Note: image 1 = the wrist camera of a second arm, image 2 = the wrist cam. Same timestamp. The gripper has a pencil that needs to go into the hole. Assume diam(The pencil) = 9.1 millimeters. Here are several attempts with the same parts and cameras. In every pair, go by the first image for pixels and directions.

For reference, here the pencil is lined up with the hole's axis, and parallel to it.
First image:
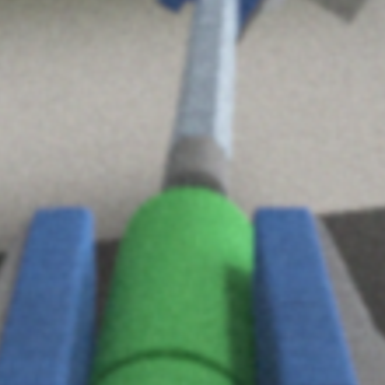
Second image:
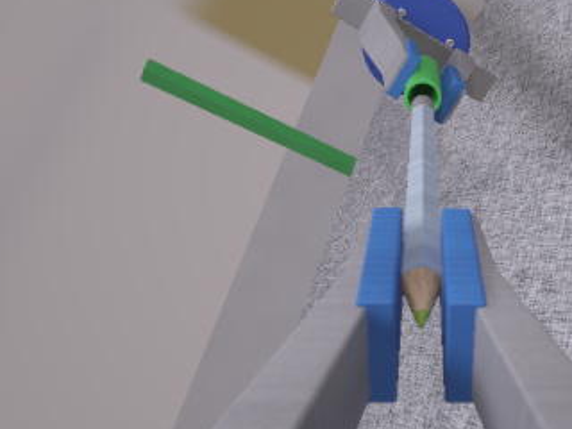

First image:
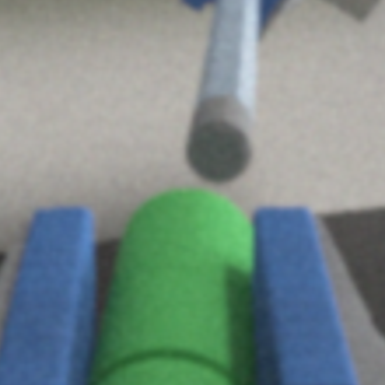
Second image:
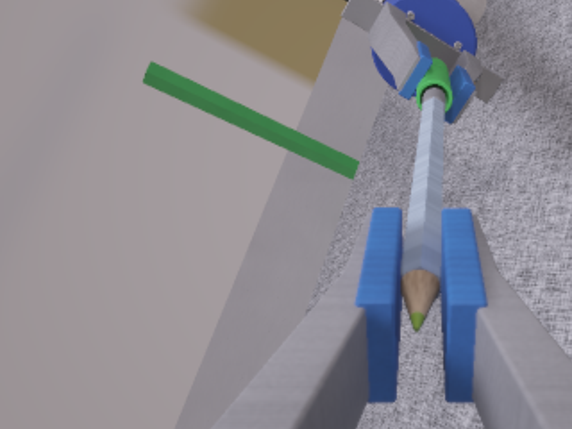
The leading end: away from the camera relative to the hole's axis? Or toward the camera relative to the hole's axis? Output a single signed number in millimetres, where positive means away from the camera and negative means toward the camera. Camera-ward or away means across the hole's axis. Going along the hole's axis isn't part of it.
-4
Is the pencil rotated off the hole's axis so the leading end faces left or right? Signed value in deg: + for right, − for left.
-1.2
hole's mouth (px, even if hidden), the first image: (188, 247)
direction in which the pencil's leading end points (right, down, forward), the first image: [-0.07, 0.33, -0.94]
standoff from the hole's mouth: 19 mm

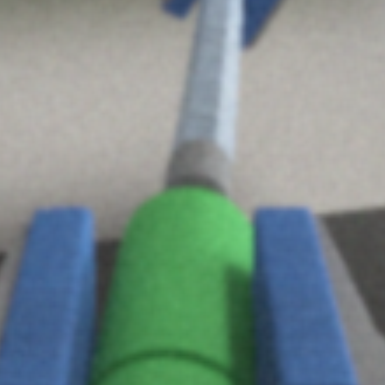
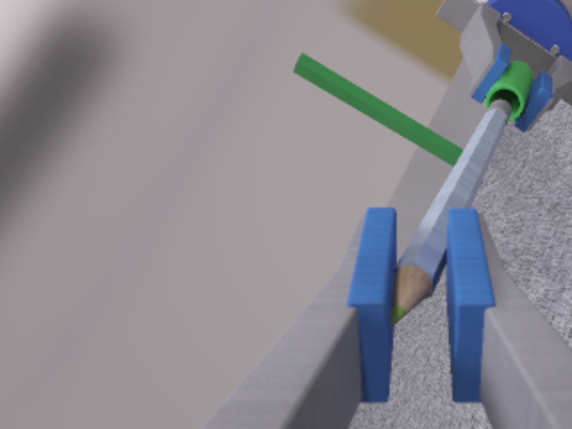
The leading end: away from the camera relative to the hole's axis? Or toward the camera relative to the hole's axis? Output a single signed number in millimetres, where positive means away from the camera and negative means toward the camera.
0
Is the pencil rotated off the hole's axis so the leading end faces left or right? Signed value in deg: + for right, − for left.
-0.5
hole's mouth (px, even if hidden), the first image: (188, 247)
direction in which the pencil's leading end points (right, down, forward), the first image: [-0.06, 0.37, -0.93]
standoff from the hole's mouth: 10 mm

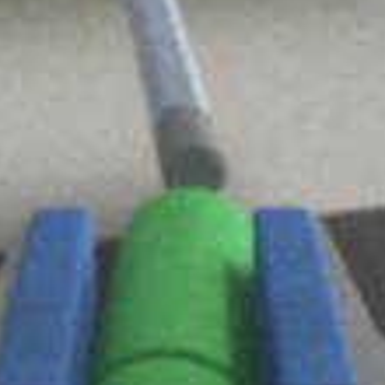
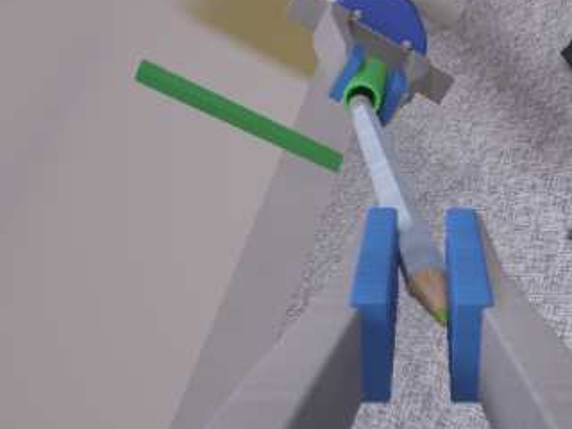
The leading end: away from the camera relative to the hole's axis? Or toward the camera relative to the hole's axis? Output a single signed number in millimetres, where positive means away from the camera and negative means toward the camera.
-2
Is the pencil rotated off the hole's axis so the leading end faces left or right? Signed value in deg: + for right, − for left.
11.0
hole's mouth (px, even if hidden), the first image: (188, 247)
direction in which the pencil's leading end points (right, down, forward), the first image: [0.13, 0.47, -0.87]
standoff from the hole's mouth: 15 mm

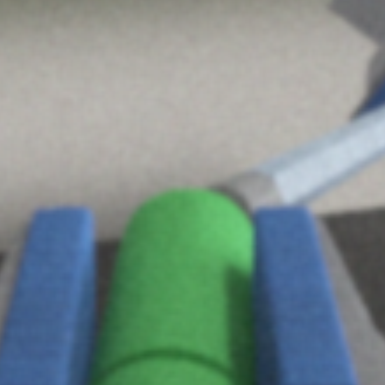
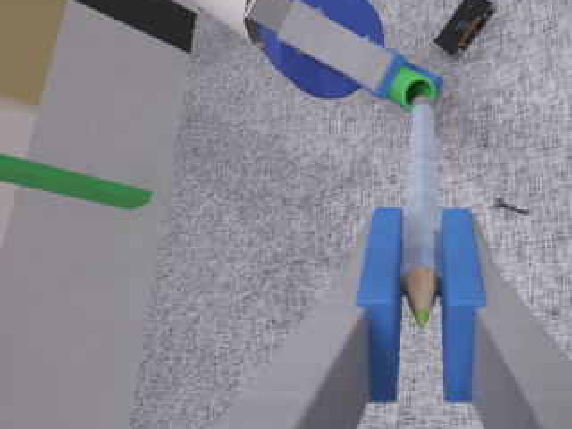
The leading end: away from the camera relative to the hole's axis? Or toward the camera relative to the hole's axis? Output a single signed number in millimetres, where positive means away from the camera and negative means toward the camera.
3
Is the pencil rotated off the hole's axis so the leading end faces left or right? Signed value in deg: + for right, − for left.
-22.3
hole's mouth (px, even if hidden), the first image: (188, 247)
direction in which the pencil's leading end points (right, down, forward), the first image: [-0.41, 0.13, -0.90]
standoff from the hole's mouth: 13 mm

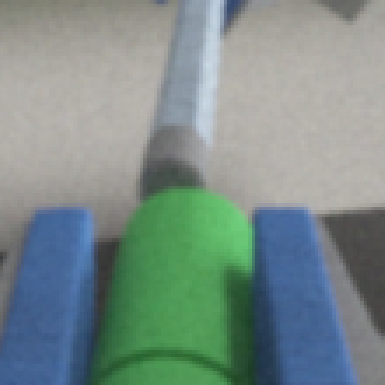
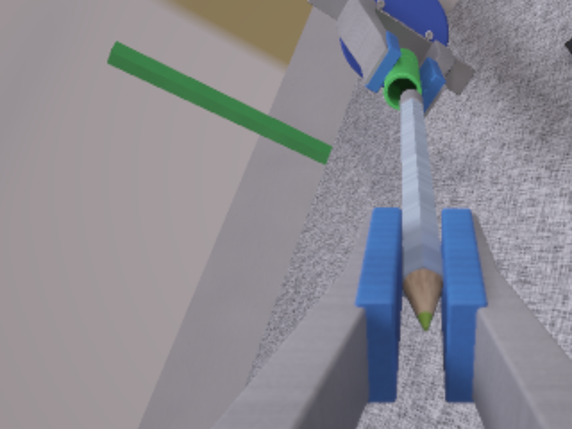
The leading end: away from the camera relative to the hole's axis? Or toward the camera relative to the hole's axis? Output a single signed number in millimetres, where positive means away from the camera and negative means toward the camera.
-2
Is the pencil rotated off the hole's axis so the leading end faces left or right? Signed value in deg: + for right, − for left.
0.0
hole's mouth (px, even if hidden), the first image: (188, 247)
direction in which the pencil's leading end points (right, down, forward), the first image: [-0.05, 0.38, -0.92]
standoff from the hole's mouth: 11 mm
